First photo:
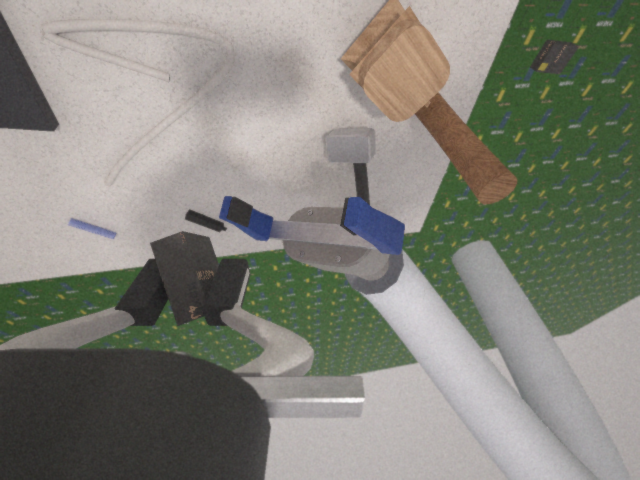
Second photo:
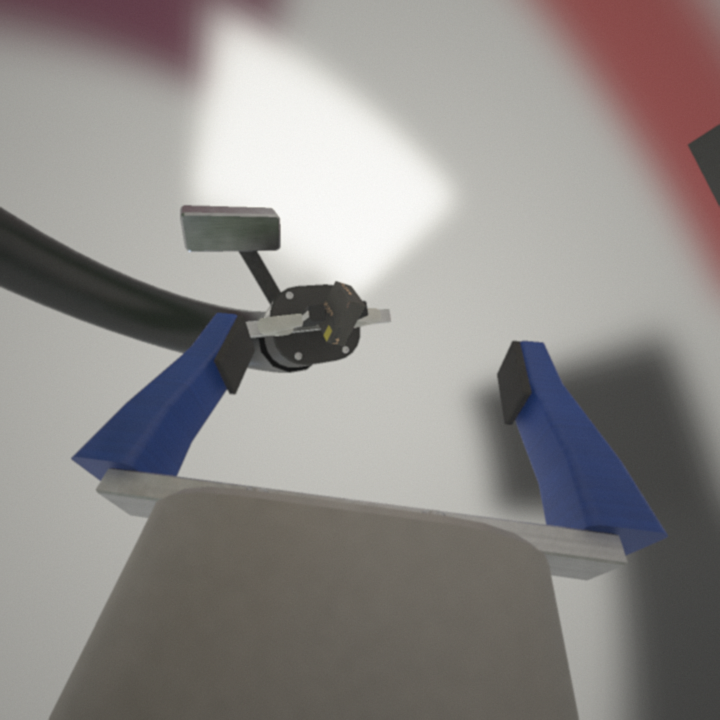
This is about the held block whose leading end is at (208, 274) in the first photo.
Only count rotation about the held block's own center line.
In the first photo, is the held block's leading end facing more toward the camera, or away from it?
away

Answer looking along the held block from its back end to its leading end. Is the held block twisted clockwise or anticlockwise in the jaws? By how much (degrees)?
anticlockwise, 20 degrees

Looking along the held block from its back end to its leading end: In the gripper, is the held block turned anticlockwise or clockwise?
anticlockwise

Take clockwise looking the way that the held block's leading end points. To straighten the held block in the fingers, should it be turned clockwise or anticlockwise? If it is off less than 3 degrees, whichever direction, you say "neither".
clockwise
